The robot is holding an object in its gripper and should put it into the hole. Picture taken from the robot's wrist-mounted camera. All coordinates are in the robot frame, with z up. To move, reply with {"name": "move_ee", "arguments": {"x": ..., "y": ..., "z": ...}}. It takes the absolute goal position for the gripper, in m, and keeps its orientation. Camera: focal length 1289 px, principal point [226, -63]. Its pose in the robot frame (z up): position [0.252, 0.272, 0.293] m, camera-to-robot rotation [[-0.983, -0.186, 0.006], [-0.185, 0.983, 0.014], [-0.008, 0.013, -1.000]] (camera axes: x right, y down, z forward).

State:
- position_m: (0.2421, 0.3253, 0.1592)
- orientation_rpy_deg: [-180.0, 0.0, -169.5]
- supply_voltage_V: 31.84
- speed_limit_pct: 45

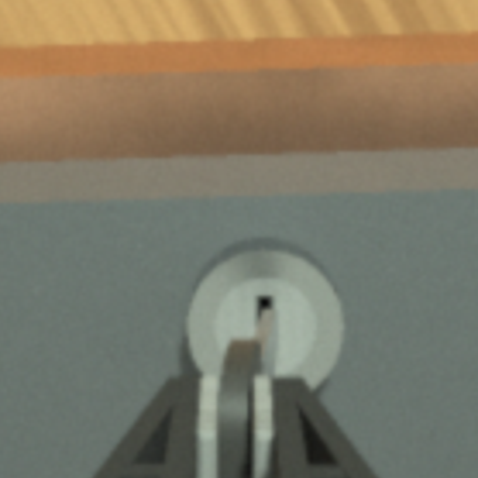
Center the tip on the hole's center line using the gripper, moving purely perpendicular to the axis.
{"name": "move_ee", "arguments": {"x": 0.2423, "y": 0.3281, "z": 0.1592}}
